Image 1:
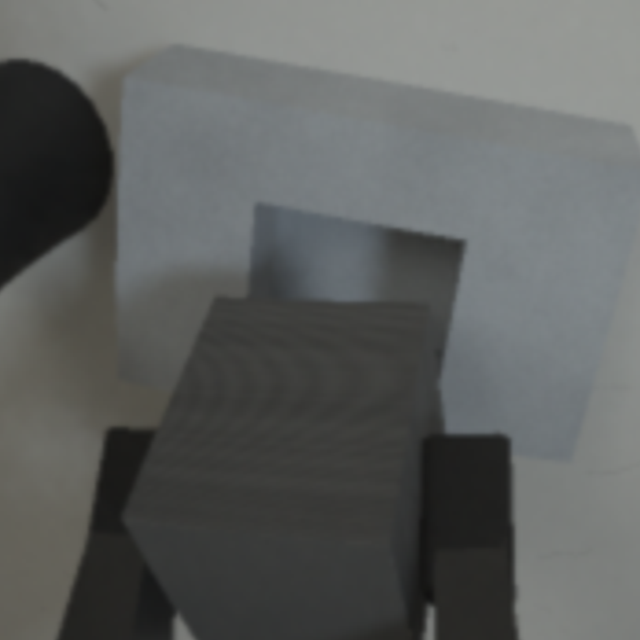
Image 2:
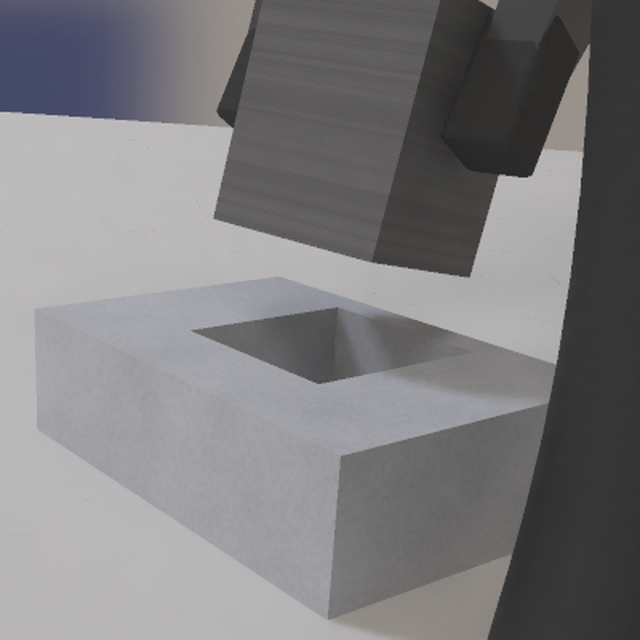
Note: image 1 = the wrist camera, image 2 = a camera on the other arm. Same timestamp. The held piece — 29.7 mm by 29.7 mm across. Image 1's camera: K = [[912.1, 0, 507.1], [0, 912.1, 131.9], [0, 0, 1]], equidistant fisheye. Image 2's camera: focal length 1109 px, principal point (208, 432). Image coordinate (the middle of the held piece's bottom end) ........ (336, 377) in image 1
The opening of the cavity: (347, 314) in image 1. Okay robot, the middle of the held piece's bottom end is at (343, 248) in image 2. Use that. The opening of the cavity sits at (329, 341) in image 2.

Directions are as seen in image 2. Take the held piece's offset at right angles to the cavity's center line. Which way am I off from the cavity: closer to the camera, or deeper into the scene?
Deeper into the scene.

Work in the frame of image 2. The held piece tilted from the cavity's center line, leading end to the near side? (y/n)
yes

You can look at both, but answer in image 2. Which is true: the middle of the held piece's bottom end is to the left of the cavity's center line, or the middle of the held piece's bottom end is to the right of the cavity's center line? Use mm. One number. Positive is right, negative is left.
1.1

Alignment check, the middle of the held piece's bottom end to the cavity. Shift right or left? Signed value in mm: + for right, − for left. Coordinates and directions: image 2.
-1.1

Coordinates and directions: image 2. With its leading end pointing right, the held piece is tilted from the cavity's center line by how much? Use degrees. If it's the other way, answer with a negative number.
-10

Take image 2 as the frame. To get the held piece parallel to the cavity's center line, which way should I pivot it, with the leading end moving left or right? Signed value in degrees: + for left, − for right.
-10

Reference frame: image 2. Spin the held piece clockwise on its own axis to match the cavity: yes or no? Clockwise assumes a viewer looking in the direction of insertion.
yes

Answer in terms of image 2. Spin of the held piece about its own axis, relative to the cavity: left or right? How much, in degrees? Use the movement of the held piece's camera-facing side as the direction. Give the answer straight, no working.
right, 13 degrees
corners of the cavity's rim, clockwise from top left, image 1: (255, 201), (467, 240), (433, 413), (241, 378)
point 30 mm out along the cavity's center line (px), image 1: (313, 429)
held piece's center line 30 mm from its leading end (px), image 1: (292, 552)
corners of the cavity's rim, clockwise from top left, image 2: (189, 330), (337, 307), (474, 352), (318, 384)
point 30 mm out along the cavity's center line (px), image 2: (343, 148)
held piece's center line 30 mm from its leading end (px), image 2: (393, 52)
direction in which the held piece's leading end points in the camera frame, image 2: [-0.22, 0.95, 0.23]
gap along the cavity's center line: 14.5 mm
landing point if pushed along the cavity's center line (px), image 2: (336, 338)
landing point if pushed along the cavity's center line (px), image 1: (350, 326)
